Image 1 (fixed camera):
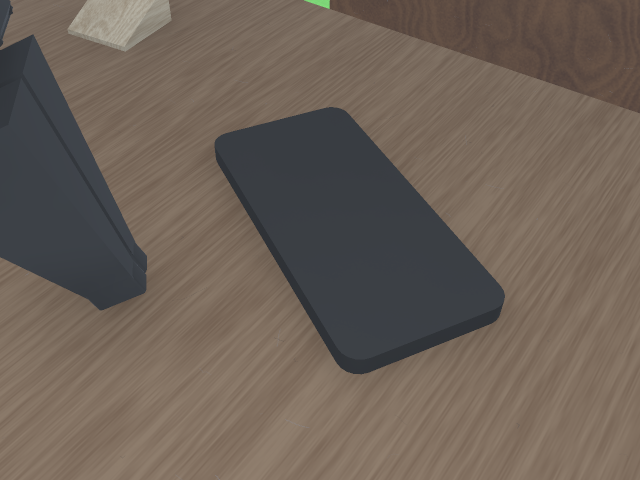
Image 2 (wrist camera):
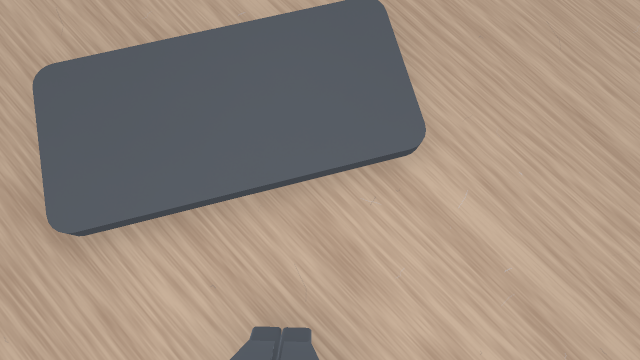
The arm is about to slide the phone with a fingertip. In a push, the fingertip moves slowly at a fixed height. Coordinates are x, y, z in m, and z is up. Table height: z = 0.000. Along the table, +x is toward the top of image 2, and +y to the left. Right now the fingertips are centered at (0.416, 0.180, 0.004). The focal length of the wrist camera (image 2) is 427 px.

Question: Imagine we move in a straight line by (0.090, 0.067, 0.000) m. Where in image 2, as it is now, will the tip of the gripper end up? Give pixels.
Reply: (118, 113)

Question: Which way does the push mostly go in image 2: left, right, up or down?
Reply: up

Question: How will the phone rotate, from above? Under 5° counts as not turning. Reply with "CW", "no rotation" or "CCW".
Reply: CW
